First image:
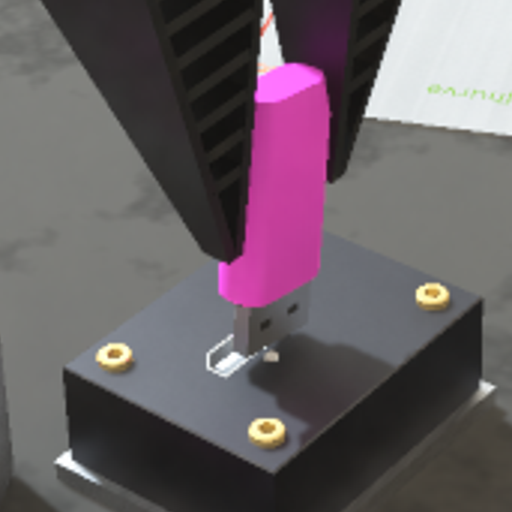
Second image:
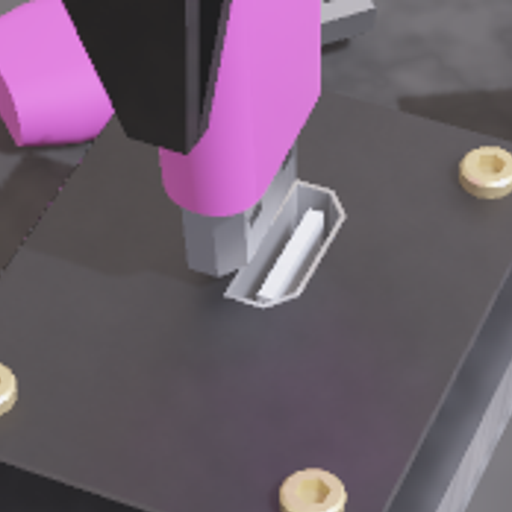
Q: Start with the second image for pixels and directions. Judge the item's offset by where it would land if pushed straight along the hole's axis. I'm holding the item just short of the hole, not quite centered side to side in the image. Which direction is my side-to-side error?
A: Leftward.

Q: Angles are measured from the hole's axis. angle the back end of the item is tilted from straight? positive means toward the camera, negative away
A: +7°

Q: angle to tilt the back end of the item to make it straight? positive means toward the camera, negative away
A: -7°

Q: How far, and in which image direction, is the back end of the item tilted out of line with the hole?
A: 3° to the left

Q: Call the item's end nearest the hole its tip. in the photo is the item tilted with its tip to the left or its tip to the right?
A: right

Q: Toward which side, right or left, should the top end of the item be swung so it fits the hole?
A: right

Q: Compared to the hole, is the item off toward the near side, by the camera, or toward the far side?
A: Toward the far side, 0.7 mm.

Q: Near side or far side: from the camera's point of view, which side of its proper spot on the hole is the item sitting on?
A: Far side

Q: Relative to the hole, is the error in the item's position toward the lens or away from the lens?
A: Away from the lens
